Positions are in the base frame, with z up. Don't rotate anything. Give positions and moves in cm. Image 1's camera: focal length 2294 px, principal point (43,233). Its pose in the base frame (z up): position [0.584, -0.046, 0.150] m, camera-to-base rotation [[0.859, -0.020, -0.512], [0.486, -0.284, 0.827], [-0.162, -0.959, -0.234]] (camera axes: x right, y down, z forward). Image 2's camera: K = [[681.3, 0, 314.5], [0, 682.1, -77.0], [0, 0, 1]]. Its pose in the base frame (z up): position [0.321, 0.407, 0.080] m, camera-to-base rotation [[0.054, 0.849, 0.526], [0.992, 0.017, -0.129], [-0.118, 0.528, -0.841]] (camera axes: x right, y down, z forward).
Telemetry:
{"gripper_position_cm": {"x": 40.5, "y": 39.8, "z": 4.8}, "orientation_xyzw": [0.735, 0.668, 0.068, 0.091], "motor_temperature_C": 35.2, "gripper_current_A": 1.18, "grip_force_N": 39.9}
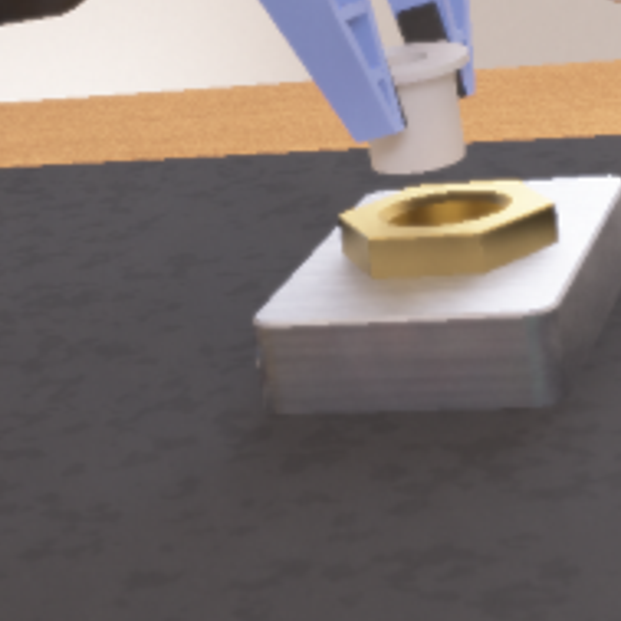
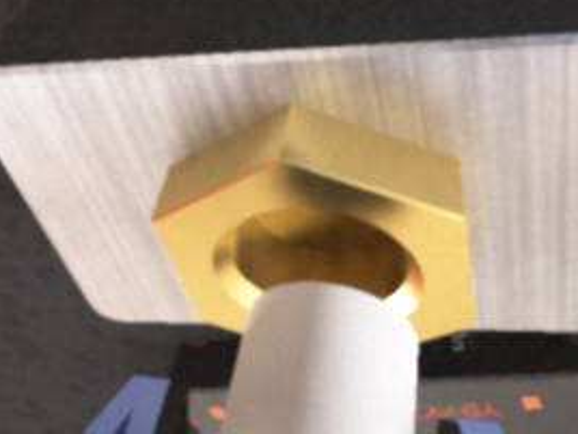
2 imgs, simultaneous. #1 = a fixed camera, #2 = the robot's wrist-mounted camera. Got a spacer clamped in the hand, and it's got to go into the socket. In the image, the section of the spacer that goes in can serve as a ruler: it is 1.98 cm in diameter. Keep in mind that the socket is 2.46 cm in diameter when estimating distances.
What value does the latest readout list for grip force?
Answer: 39.9 N
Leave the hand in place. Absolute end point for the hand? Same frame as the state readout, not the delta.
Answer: {"x": 40.5, "y": 39.8, "z": 4.8}
